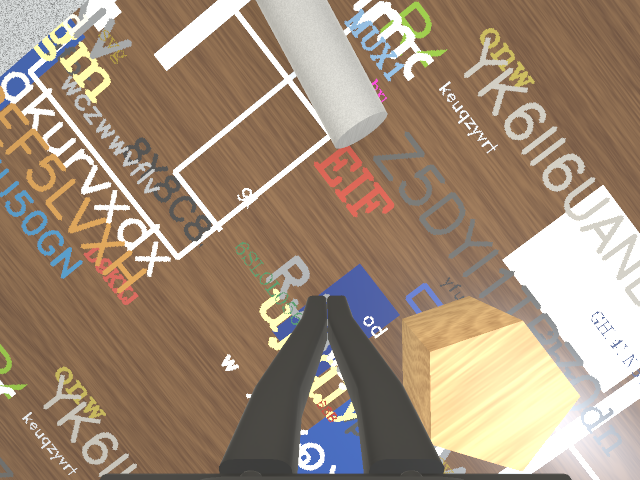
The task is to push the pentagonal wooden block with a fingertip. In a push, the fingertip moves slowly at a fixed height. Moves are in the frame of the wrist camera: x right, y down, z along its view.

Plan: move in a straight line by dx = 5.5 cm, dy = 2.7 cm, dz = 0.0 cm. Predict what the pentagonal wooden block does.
It slides along with almost no turn.

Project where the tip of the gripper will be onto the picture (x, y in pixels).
[432, 360]
